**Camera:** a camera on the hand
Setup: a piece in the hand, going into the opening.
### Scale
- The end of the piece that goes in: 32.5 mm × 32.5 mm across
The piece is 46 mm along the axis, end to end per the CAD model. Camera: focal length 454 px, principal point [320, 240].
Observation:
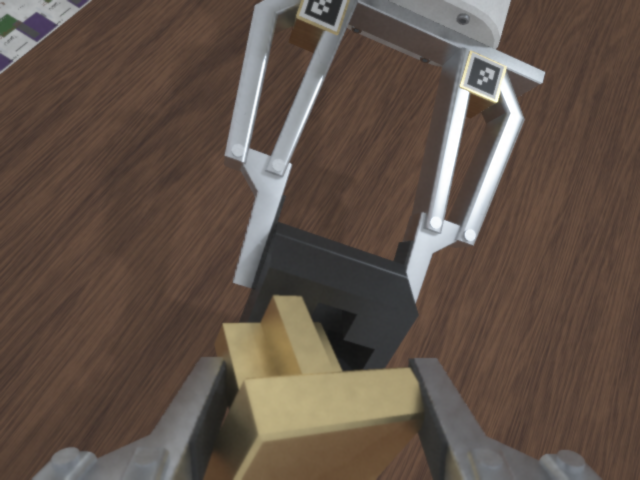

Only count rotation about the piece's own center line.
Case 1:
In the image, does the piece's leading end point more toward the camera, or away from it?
away

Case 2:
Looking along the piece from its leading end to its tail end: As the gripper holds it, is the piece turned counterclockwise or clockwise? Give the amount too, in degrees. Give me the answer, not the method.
23° counterclockwise

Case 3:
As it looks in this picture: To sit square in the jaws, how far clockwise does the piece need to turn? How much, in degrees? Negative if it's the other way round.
-23

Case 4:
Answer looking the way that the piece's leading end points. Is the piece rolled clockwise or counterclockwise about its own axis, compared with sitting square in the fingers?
clockwise
